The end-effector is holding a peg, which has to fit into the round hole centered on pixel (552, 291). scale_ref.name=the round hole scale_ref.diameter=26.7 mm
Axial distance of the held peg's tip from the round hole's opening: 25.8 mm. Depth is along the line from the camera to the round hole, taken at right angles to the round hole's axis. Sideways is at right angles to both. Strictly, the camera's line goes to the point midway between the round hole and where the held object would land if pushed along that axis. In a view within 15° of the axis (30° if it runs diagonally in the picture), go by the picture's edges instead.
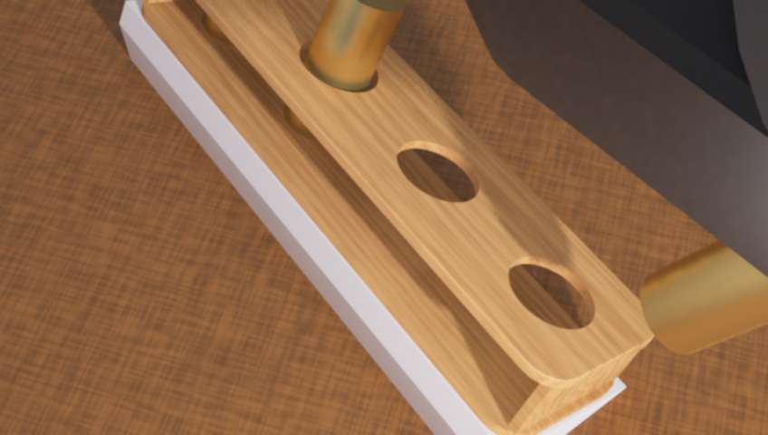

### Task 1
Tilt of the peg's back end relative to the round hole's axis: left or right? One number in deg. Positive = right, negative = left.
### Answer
20

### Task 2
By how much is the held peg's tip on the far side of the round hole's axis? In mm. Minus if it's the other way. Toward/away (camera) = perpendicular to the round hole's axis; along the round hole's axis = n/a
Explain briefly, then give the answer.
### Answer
Tip at (673, 311), round hole at (552, 291)
Gap along the axis ≈ 25.8 mm
Pushed straight in, it lands at (619, 375)
Its miss has a component of 25.9 px closer to the camera
Scale that way ≈ 2.22 px/mm
Offset = 25.9 / 2.22 = 11.7 mm
=> -11.7

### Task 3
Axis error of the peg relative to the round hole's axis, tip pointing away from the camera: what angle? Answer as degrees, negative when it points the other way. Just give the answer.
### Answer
9
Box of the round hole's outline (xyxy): [508, 256, 595, 329]
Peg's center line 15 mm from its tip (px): (720, 291)
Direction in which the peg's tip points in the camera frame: [-0.53, 0.39, 0.75]
